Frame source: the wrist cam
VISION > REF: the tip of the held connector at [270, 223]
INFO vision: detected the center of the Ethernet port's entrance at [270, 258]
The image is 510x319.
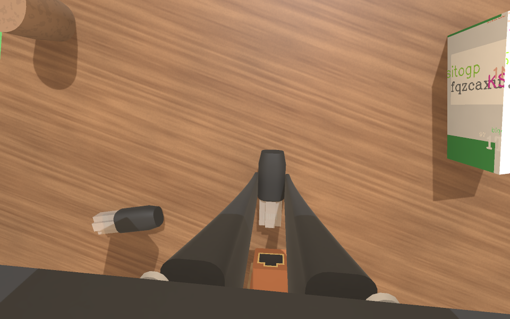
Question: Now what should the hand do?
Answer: Shift the held connector 0.8 mm right and 7.5 mm to the near side. Then slide it straight in.
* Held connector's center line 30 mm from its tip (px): [271, 169]
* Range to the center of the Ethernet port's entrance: 13.6 cm
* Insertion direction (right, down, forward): [0.00, 0.97, 0.23]
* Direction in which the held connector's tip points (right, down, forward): [-0.02, 0.97, 0.24]
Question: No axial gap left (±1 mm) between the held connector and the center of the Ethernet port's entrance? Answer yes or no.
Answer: No
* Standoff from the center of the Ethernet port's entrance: 16.5 mm
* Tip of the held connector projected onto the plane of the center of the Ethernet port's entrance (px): [269, 250]
